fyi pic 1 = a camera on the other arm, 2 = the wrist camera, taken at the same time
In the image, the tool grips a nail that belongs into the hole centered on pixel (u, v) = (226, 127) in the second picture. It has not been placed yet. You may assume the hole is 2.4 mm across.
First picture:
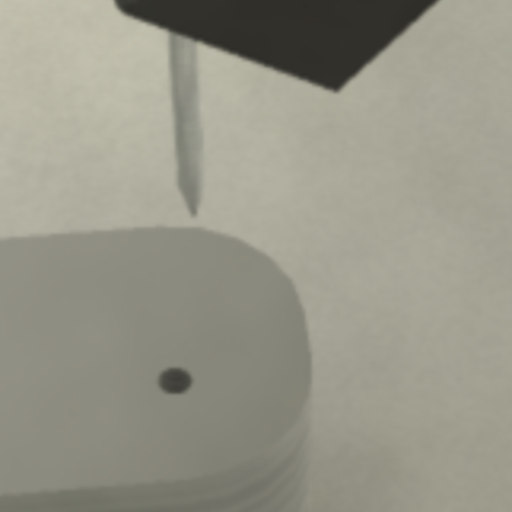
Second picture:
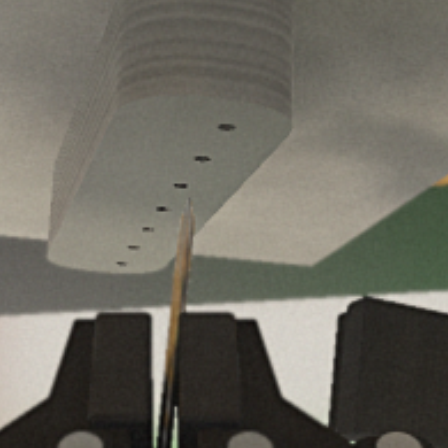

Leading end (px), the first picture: (193, 215)
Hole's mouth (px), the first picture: (175, 380)
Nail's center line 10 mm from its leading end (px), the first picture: (186, 103)
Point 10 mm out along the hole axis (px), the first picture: (171, 281)
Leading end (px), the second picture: (189, 198)
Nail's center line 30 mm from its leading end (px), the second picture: (165, 432)
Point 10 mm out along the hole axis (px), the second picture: (223, 198)
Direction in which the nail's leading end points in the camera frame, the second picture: [0.10, -0.96, 0.27]
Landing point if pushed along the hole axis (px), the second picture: (193, 118)
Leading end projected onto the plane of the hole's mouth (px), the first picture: (196, 325)
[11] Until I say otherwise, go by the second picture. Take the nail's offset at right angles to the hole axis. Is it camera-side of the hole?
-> Yes.
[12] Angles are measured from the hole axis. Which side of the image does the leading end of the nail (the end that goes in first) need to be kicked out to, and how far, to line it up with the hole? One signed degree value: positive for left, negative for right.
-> 3°
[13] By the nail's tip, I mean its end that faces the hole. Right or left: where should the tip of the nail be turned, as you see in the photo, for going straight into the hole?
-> left
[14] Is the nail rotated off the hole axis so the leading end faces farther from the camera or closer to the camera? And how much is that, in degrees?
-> Closer, 1°
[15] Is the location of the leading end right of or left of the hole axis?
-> Left
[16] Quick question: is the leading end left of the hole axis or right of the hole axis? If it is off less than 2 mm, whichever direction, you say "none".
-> Left
